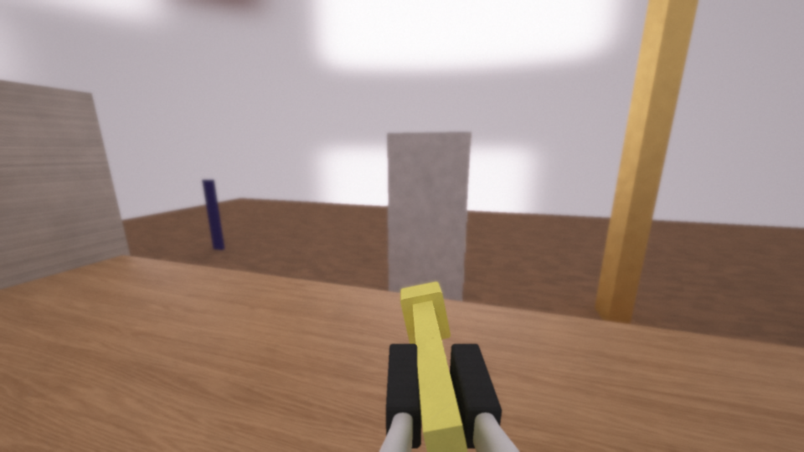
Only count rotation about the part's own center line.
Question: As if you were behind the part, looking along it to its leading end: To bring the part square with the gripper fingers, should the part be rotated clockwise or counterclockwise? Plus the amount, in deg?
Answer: 12 degrees clockwise

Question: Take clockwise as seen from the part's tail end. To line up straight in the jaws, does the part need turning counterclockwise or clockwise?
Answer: Clockwise

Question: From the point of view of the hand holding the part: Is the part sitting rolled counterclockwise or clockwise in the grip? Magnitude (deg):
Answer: 12 degrees counterclockwise
